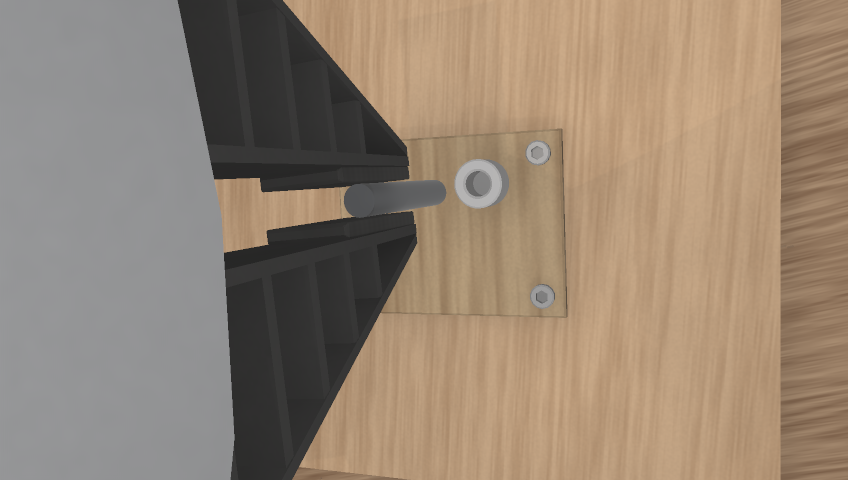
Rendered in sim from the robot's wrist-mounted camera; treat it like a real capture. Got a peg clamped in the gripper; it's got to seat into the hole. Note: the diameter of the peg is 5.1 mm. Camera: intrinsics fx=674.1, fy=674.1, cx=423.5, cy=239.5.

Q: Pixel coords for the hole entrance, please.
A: [477, 183]
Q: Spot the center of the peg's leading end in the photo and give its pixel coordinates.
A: [434, 192]
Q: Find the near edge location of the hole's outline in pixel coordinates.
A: [489, 182]
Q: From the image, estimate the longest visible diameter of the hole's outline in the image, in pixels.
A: 26 px
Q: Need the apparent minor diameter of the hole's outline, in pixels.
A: 25 px
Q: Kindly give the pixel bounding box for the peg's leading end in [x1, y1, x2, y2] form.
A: [422, 179, 446, 205]
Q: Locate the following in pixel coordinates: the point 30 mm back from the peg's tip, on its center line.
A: [372, 199]
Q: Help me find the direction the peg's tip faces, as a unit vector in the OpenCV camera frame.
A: [0.33, -0.10, 0.94]
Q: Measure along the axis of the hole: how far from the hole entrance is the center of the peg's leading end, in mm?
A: 29.3 mm
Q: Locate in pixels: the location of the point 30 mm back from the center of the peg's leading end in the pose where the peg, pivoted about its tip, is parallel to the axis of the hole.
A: [372, 199]
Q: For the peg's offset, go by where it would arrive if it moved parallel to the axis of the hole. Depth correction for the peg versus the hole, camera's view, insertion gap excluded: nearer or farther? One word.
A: nearer
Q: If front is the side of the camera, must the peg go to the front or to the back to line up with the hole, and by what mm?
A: To the front, 1.0 mm.
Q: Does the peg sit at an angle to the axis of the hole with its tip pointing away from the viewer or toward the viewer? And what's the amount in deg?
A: 0 deg
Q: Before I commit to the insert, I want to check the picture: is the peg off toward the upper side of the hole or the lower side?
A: It's off toward the lower side in the picture.
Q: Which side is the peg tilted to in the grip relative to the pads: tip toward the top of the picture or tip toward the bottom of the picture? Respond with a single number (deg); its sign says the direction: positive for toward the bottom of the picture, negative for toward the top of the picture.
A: 0
